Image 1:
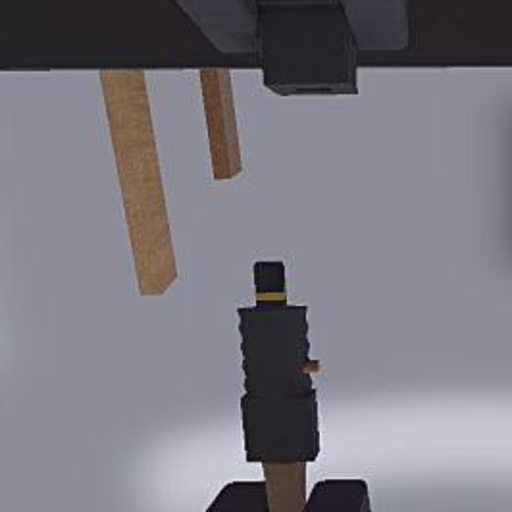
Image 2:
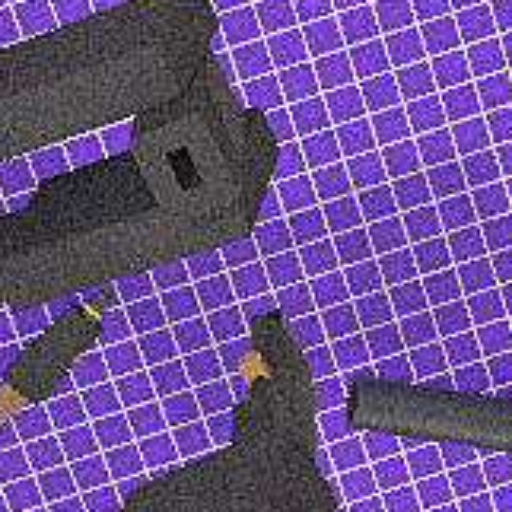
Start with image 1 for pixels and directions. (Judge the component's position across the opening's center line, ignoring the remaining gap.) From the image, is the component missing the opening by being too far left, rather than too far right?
Yes

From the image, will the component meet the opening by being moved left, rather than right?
No

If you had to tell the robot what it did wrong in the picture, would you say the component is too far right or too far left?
I'd say it's too far left.

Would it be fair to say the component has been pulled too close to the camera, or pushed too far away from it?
pushed
